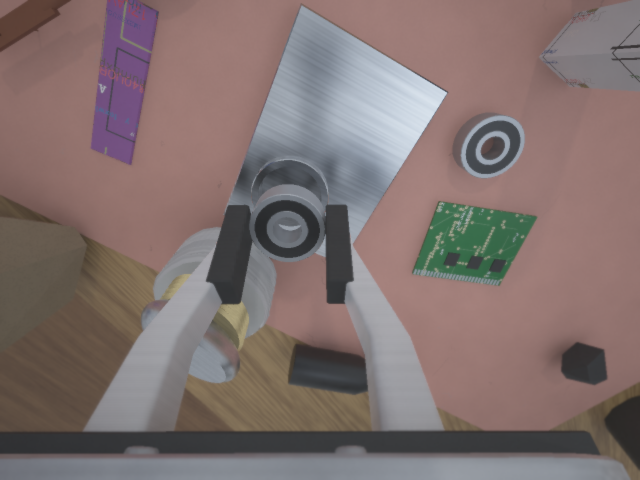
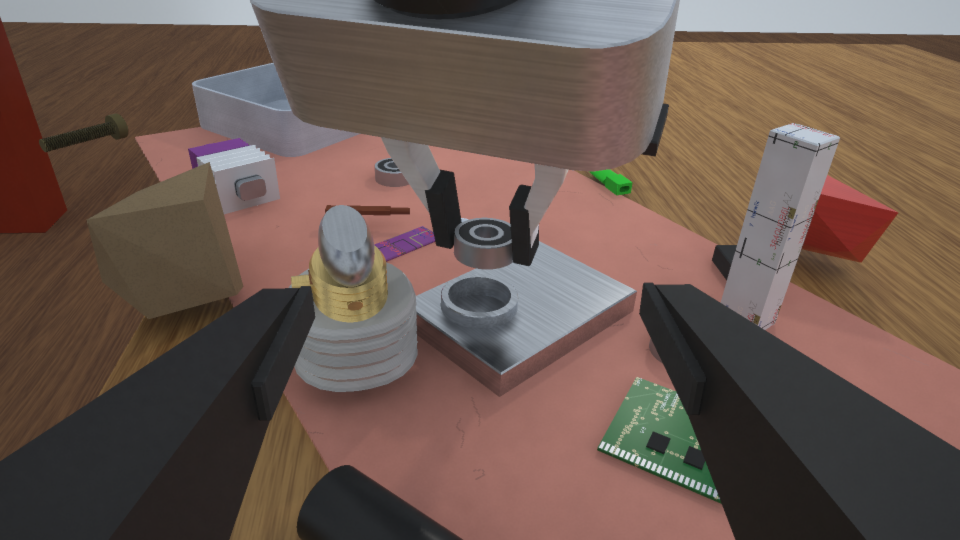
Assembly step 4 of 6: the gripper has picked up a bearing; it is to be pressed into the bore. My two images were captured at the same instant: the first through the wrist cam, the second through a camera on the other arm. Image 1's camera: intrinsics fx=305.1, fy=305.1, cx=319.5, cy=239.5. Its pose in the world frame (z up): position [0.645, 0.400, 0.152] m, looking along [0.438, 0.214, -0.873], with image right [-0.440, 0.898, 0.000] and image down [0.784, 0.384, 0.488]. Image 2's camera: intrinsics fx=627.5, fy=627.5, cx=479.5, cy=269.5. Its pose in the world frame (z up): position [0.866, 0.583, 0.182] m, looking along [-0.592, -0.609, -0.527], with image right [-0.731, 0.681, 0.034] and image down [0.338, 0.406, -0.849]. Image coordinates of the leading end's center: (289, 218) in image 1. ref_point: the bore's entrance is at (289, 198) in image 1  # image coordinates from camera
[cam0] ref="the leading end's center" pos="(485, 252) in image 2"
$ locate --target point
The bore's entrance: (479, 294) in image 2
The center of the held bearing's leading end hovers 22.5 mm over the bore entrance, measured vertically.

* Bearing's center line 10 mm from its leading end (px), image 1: (287, 229)
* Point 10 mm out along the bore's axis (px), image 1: (287, 206)
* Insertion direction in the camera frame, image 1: [0.00, -0.49, 0.87]
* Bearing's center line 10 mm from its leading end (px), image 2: (486, 232)
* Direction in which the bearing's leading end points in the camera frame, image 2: [-0.03, 0.85, 0.53]
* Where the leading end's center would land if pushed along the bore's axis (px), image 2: (483, 294)
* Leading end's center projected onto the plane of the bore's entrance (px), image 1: (294, 197)
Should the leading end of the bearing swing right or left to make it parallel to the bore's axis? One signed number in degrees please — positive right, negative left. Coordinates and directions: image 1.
0
